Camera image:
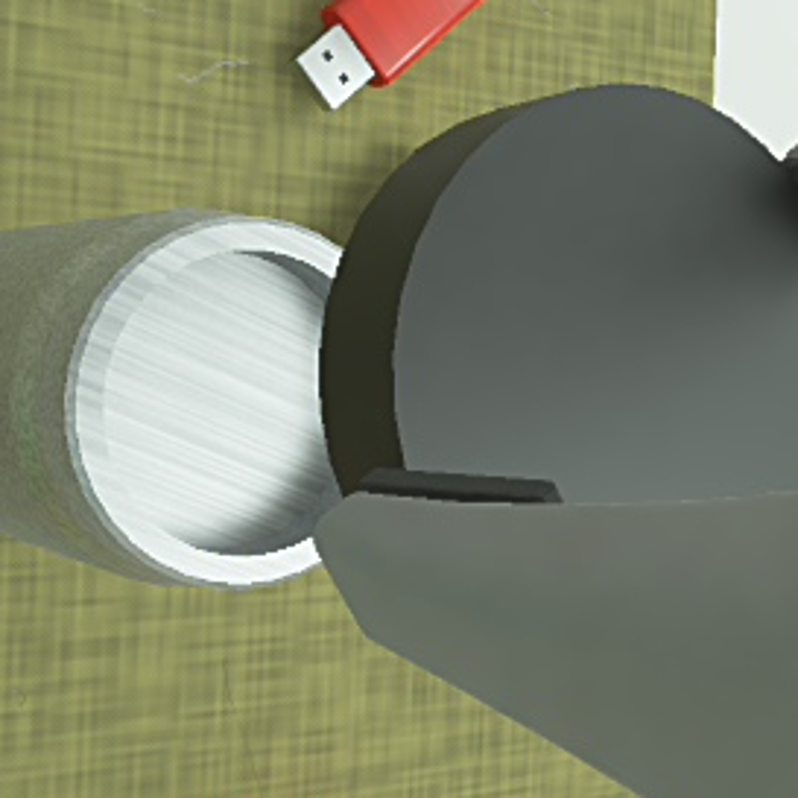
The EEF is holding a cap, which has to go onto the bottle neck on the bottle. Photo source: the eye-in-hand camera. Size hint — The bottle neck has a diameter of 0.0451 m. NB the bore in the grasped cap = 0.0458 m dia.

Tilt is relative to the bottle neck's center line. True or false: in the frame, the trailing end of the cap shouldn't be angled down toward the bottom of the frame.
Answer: False

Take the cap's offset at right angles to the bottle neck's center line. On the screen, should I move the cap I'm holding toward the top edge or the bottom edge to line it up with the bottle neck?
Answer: bottom

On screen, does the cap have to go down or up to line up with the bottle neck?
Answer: Down

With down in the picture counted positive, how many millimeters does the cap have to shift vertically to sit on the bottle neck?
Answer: 5 mm

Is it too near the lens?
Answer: No

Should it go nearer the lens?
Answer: Yes
